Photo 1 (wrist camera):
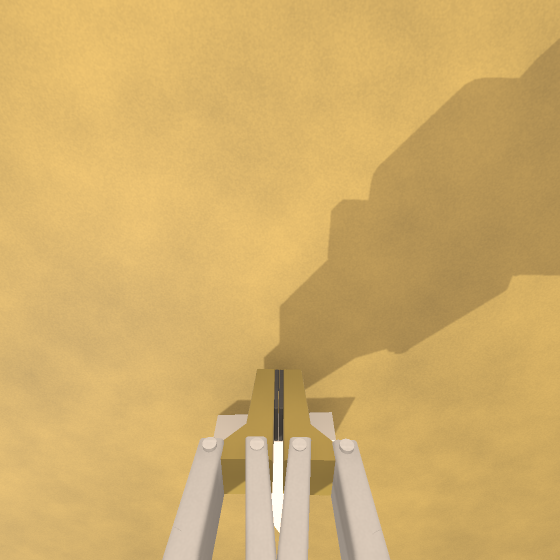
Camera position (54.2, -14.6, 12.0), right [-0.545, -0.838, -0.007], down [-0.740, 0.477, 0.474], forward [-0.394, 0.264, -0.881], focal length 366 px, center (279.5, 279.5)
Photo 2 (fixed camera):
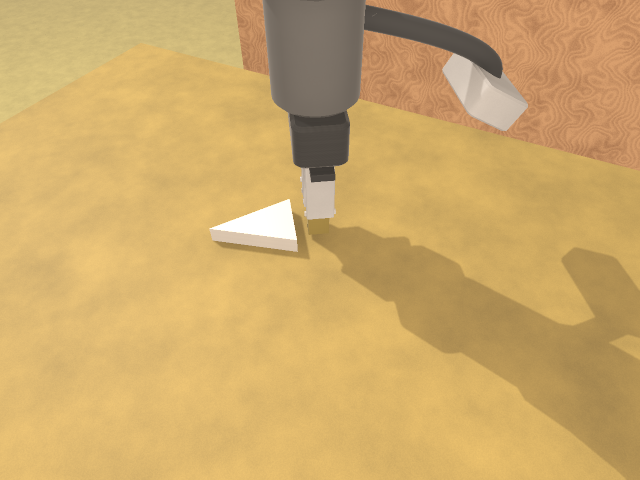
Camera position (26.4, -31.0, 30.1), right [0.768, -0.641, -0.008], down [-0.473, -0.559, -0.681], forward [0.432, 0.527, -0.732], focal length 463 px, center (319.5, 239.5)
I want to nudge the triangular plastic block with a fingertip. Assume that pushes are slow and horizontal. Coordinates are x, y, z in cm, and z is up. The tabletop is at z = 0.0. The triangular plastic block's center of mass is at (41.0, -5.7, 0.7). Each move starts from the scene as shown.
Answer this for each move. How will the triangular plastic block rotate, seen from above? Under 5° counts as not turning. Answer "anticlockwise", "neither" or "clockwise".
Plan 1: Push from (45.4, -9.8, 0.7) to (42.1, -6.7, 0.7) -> neither
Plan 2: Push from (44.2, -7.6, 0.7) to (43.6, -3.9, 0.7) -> anticlockwise
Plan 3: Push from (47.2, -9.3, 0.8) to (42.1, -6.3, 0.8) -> neither
